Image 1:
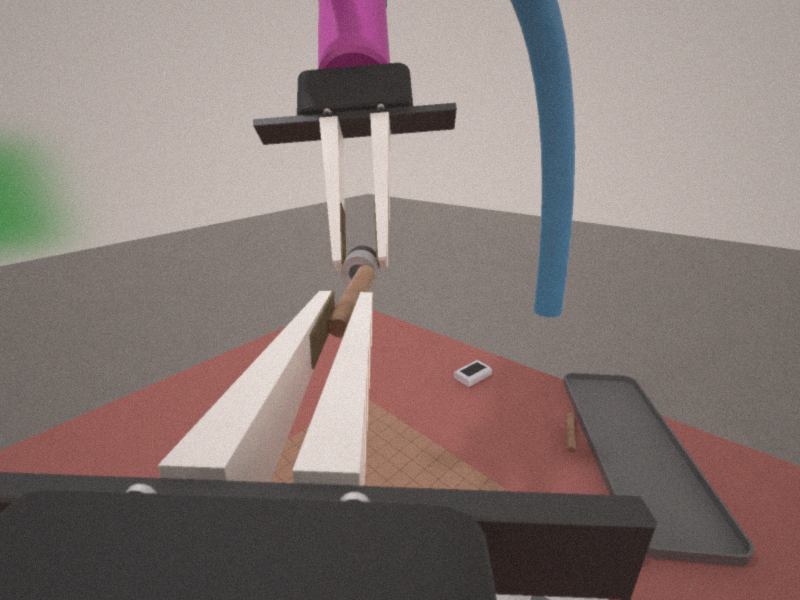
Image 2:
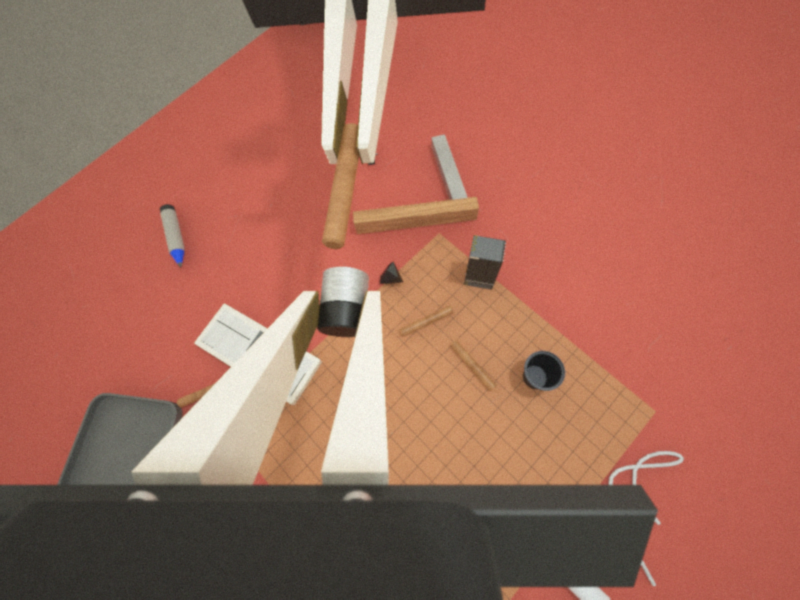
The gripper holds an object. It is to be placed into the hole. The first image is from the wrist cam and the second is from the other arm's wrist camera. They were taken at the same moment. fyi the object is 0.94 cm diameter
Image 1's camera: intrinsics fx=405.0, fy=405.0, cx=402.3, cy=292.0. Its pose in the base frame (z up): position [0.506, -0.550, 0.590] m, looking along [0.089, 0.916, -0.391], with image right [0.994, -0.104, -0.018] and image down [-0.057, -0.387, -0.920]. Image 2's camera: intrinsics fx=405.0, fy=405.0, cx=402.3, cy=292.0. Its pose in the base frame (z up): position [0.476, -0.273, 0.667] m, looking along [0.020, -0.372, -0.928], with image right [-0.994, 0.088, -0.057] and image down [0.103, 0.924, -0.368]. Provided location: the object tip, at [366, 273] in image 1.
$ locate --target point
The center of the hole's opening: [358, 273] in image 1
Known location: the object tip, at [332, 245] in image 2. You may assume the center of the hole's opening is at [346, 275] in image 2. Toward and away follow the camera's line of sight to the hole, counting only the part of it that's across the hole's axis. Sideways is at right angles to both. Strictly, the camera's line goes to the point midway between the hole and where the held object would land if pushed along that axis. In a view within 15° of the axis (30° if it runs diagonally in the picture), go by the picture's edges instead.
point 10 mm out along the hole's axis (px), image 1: [355, 279]
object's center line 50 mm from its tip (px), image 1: [344, 315]
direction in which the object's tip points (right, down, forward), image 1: [0.09, -0.37, 0.93]
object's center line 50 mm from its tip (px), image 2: [350, 148]
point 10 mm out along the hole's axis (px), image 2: [348, 254]
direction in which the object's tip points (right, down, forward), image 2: [-0.10, 0.93, -0.34]
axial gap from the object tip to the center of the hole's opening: 12 mm
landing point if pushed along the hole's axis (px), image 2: [330, 272]
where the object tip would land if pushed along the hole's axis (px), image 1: [368, 266]
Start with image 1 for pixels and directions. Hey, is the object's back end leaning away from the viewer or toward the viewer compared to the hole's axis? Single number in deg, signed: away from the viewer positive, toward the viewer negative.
1.9
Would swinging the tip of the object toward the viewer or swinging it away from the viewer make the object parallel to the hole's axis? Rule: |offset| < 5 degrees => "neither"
neither
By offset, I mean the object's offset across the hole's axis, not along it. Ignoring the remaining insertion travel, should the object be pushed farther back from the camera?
Yes.
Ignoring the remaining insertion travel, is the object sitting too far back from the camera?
No.
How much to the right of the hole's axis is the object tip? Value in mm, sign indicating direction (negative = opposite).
4
